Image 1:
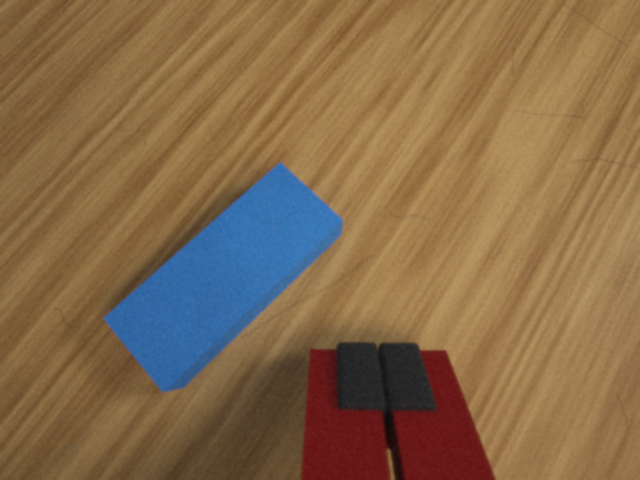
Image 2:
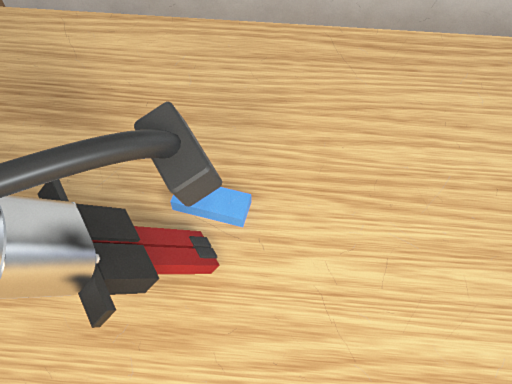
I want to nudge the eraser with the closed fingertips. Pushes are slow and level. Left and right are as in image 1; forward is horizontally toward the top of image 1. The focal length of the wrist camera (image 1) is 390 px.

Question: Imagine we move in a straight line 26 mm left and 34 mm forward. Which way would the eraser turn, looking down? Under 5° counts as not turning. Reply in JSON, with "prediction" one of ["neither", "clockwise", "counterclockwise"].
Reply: {"prediction": "counterclockwise"}

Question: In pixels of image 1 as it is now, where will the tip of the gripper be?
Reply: (265, 218)

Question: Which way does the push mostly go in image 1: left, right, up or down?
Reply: up
